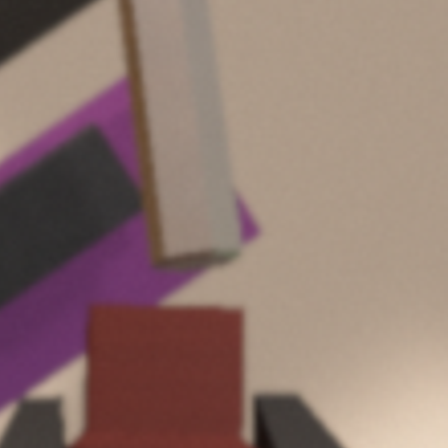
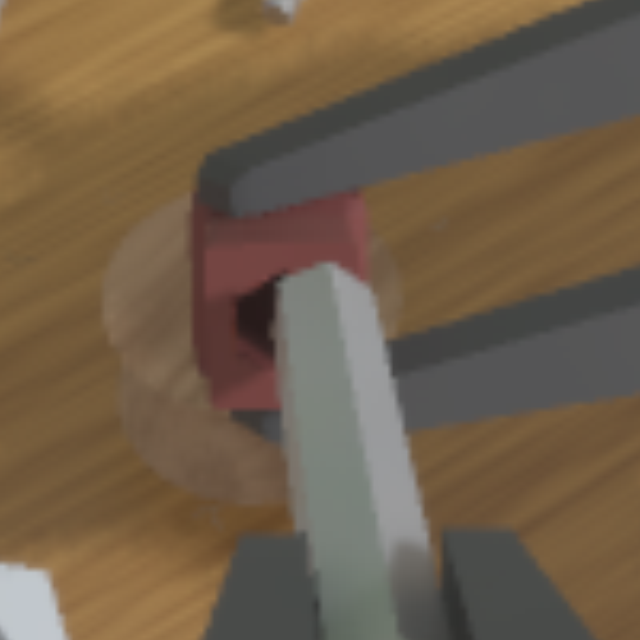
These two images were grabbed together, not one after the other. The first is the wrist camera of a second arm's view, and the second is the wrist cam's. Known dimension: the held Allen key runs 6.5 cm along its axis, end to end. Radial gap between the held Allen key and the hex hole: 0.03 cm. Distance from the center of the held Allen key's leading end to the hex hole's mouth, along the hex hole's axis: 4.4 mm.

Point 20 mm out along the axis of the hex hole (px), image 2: (289, 397)
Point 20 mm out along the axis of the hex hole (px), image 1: (173, 110)
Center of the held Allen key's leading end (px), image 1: (197, 264)
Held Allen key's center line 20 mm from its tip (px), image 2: (339, 416)
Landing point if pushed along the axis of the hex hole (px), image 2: (319, 294)
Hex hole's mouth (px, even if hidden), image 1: (168, 315)
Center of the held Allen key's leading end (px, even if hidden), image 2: (321, 307)
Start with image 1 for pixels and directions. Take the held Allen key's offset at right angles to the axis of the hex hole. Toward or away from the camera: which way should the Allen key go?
Away from the camera
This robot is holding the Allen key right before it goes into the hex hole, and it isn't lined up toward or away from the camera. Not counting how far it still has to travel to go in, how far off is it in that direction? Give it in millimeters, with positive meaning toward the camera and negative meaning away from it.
+3.1 mm
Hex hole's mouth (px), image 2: (283, 326)
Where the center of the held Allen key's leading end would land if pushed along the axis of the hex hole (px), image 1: (196, 311)
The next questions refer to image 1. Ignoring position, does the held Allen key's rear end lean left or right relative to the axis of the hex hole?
Left
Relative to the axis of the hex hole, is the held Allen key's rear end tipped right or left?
Left
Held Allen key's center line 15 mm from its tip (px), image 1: (176, 108)
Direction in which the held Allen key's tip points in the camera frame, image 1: [0.11, 0.98, -0.19]
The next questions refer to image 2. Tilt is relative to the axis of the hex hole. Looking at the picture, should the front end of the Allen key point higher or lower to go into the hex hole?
lower
